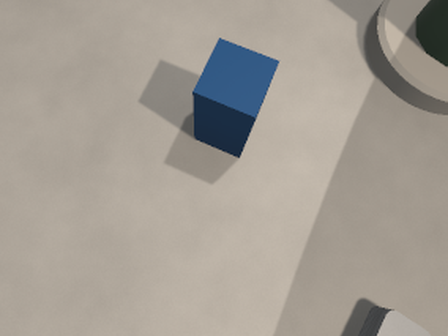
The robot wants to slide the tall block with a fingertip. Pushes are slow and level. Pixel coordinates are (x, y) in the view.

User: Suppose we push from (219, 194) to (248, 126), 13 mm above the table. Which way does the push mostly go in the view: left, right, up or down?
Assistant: up

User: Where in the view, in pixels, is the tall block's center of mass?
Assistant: (230, 105)

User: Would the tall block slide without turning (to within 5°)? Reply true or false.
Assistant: false
